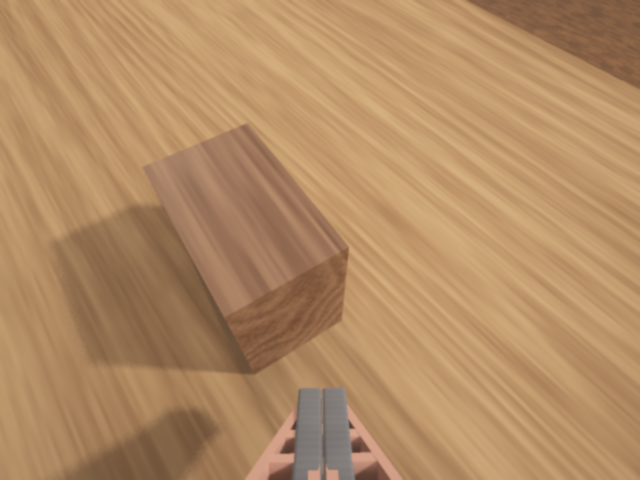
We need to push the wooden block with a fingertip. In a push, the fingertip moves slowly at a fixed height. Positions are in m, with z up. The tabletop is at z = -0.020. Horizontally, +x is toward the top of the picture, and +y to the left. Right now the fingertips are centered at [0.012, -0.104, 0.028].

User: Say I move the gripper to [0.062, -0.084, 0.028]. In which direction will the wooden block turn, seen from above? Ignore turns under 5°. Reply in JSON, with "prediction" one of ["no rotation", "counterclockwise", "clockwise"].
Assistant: {"prediction": "no rotation"}
